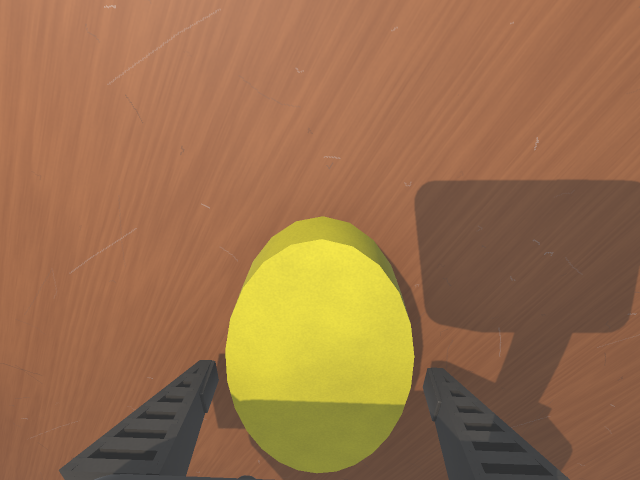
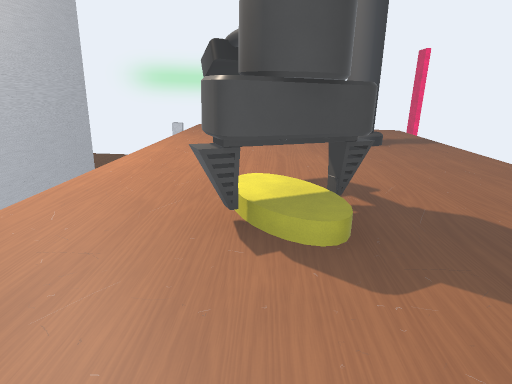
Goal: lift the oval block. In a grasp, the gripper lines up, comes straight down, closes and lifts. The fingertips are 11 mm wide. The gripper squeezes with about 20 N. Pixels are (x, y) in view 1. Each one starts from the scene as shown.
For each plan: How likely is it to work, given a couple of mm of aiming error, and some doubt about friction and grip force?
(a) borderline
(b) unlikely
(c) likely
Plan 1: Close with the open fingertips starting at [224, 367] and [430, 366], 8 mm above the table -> c
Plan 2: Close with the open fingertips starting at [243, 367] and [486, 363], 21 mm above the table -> b
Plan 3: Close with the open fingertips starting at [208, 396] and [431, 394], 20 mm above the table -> b
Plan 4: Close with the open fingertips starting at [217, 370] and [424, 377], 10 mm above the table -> c
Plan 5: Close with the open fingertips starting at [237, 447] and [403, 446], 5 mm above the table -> b
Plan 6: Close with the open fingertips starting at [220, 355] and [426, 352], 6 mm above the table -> c
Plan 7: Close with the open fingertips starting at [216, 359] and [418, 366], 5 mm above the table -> c
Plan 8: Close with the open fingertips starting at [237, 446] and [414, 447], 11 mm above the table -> a
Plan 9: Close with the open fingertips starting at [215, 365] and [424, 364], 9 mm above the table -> c
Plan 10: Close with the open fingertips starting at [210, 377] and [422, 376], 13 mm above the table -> c
